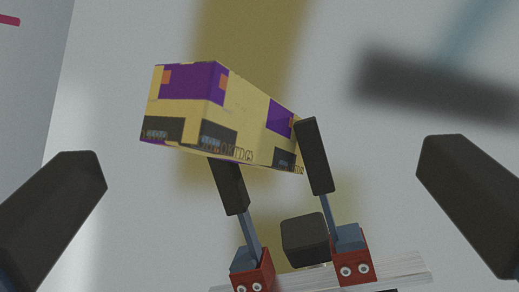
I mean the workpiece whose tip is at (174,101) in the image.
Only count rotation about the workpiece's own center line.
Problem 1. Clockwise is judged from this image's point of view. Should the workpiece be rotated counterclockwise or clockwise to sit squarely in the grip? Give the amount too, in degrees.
23.2 deg counterclockwise

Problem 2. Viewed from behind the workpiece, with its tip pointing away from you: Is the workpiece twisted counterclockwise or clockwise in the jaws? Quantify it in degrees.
23.2 deg counterclockwise

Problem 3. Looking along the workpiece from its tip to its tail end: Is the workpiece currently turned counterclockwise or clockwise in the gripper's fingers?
Clockwise

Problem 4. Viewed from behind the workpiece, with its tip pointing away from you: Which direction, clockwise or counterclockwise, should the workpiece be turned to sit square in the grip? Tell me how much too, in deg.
23.2 deg clockwise
